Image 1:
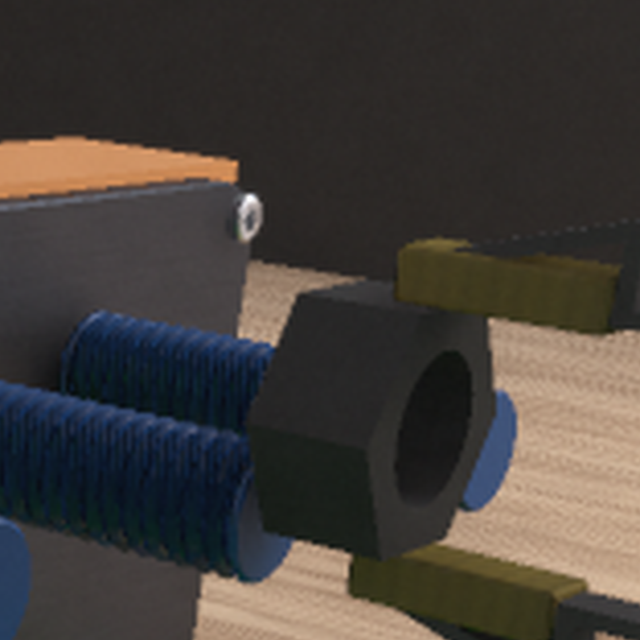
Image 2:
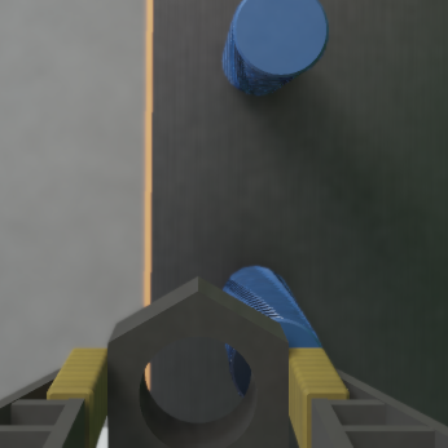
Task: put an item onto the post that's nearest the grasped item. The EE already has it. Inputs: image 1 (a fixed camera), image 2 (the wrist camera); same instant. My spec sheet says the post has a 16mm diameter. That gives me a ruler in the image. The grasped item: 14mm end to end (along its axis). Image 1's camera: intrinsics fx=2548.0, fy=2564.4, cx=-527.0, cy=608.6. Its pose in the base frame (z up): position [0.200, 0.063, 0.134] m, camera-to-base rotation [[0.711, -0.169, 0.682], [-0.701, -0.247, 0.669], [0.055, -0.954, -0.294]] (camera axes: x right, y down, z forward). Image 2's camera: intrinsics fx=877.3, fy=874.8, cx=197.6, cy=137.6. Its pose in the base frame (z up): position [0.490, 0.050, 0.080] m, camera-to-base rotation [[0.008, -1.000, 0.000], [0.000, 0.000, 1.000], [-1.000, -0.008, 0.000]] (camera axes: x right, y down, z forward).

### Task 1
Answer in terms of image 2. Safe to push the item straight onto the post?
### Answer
Not yet. Move the item 0.013 m right. Then push it straight on.
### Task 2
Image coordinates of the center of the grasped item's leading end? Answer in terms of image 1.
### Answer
[313, 404]
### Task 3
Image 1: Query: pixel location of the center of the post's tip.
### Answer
[271, 515]
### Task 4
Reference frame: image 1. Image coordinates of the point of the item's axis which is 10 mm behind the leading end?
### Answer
[401, 423]
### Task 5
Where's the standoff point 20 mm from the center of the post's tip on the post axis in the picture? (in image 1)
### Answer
[447, 558]
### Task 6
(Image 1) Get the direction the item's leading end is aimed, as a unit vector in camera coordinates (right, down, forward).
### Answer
[-0.70, -0.25, 0.67]
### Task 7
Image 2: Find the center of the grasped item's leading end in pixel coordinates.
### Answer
[198, 369]
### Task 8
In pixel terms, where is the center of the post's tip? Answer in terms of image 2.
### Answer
[278, 366]
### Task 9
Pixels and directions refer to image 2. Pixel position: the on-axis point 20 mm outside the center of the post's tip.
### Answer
[291, 404]
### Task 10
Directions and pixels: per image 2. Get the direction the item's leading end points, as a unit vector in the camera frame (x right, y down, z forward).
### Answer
[0.00, 0.00, 1.00]
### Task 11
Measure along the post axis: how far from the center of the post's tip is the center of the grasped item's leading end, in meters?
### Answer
0.003 m
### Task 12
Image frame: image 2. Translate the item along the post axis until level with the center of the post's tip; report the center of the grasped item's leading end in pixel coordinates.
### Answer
[198, 365]
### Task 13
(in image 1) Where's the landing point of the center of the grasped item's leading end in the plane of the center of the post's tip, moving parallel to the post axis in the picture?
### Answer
[289, 399]
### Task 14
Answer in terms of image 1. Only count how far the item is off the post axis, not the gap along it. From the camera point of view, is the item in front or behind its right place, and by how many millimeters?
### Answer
In front, 3 mm
